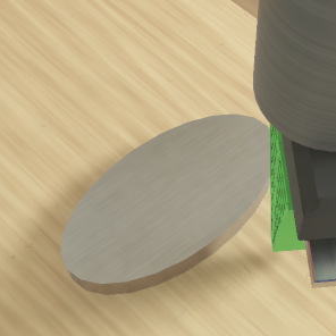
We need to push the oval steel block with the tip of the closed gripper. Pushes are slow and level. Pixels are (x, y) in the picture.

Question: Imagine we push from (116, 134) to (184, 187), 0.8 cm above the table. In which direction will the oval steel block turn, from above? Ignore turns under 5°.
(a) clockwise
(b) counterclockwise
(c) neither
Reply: a
